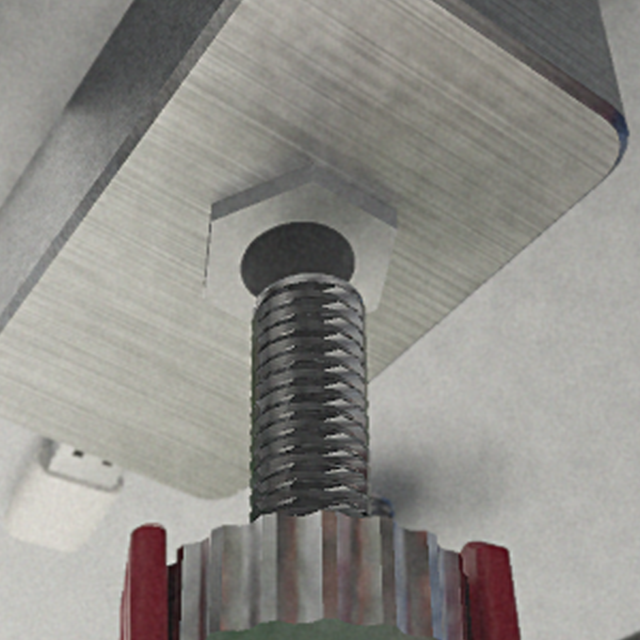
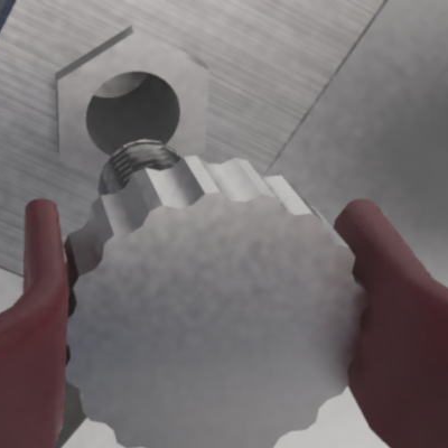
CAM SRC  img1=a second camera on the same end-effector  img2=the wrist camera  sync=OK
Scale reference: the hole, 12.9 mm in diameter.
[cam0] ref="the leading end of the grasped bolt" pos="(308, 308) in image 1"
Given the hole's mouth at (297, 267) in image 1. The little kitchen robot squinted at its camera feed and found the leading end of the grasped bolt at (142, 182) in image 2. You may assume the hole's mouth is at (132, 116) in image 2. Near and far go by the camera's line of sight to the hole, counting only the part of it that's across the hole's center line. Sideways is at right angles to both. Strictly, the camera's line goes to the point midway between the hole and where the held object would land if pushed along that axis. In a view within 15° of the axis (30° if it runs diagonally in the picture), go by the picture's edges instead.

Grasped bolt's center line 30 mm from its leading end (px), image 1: (310, 563)
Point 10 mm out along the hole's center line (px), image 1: (299, 333)
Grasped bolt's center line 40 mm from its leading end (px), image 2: (209, 324)
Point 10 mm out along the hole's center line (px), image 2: (144, 147)
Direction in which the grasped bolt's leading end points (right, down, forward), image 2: [-0.03, -0.44, 0.90]
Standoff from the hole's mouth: 0.0109 m
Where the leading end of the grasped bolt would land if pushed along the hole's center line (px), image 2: (130, 147)
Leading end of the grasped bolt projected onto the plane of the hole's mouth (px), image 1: (305, 235)
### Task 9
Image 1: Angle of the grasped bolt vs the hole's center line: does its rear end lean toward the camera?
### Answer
No
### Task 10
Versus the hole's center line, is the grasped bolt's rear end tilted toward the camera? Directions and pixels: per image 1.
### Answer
No
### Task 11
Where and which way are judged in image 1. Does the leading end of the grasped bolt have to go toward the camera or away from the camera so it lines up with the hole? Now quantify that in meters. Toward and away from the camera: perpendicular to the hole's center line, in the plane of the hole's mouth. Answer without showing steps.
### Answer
Away, 0.0044 m
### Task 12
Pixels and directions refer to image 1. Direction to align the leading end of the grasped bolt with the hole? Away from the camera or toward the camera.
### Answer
Away
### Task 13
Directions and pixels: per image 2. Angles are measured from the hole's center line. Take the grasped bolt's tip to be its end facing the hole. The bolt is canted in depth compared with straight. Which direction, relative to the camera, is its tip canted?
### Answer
Away from the camera
